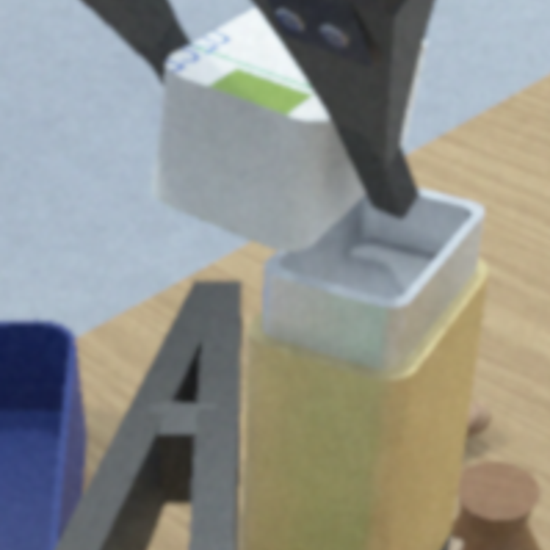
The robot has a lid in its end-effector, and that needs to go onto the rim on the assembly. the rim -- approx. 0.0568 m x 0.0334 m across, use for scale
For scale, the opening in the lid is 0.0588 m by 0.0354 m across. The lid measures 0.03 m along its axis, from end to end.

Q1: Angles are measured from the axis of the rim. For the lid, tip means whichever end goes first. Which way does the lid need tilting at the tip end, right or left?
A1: Right
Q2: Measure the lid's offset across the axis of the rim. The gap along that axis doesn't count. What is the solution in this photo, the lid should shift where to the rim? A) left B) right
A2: B
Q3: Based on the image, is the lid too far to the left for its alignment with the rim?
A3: Yes
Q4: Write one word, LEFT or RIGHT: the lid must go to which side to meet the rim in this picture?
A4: RIGHT
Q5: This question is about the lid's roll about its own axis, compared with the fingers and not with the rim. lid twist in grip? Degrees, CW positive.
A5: -9°
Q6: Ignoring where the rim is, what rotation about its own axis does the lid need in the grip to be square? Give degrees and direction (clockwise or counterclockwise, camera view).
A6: 9° clockwise
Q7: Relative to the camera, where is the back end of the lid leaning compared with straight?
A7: Toward the camera
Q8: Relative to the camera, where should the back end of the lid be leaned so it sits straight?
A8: Away from the camera
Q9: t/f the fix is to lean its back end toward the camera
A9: false
